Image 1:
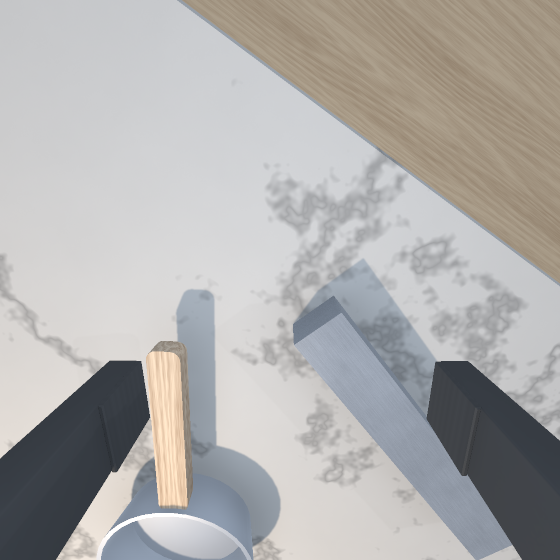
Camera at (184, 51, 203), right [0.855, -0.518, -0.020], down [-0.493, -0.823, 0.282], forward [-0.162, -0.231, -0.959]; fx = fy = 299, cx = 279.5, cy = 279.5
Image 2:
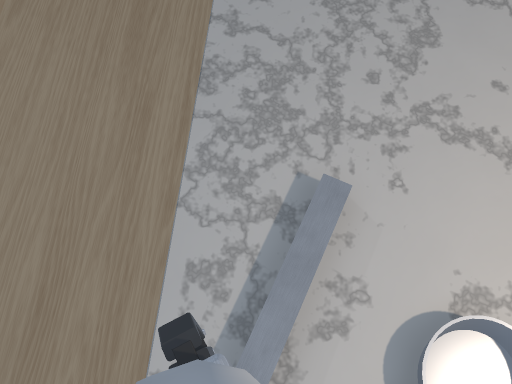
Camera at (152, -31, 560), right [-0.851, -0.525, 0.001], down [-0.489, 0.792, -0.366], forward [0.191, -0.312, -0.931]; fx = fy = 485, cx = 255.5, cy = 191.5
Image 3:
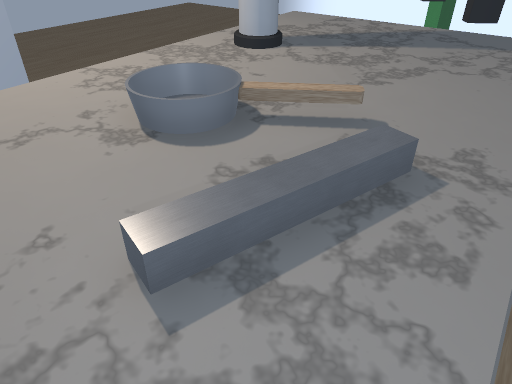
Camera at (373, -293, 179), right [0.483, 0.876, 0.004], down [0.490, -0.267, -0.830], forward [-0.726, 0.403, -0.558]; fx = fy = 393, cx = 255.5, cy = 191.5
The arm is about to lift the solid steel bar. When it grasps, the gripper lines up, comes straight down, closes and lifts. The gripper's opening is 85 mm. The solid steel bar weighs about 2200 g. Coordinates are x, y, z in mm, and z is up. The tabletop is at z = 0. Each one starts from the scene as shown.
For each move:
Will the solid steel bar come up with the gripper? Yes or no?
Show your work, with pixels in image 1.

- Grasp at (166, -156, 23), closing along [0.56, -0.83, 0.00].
Open fingertips: (357, 431) and (456, 470)
Their height above the table: 23 mm
Way in: a finger hits the solid steel bar at (367, 430).
Answer: No

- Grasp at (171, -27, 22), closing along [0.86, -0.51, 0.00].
Open fingertips: (265, 310) and (397, 310)
Their height above the table: 22 mm
Way in: clear.
The fingers overlap it by 10 mm from their tips.
They meet a corner or a slope.
That's too steep for friction to hold.
Answer: No
